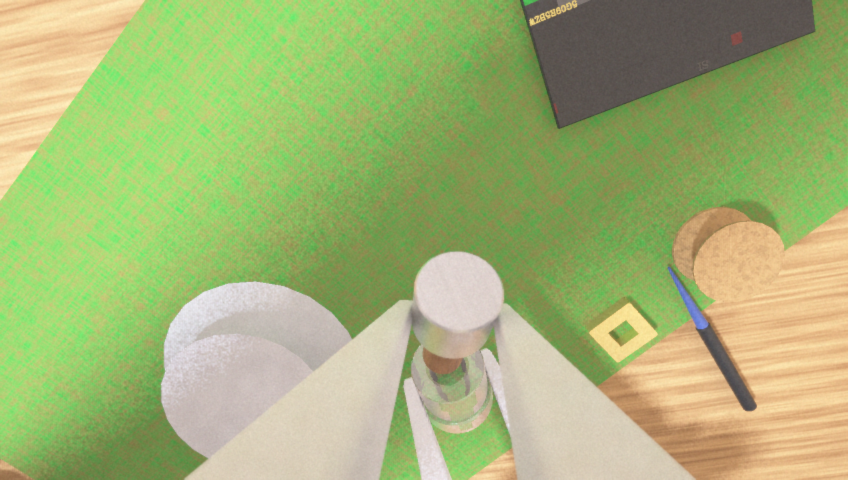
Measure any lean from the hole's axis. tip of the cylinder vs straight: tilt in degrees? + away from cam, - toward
+6.4°
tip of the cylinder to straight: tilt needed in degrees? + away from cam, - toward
-6.4°
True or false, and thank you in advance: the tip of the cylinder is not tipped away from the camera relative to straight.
False
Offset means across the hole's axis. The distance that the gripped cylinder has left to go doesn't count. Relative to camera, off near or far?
Near
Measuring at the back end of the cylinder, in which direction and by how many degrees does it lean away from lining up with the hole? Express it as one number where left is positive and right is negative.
-10.6°
